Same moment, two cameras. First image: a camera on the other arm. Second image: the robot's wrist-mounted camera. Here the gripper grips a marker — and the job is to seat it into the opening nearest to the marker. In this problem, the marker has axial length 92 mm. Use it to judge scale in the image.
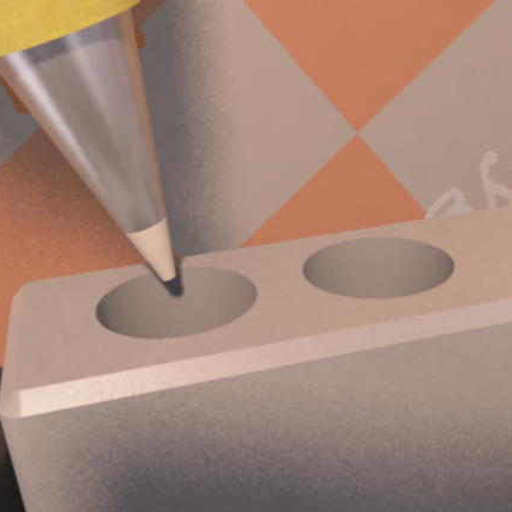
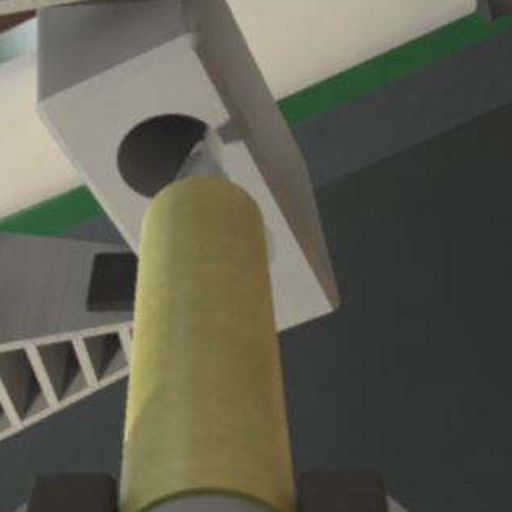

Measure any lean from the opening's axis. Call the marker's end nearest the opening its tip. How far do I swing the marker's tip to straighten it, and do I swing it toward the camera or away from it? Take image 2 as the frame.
13.6°, toward the camera

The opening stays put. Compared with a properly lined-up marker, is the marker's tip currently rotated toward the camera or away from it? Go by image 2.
The tip is rotated 13.6° away from the camera.

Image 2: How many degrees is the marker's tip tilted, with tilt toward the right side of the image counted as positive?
3.5°

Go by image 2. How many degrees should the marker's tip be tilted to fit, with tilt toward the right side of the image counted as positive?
-3.5°

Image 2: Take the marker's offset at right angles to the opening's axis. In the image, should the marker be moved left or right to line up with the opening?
Left

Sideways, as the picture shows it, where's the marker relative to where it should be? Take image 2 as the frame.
Too far right

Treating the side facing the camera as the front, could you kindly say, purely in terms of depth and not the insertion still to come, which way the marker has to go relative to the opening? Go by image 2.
Toward the back
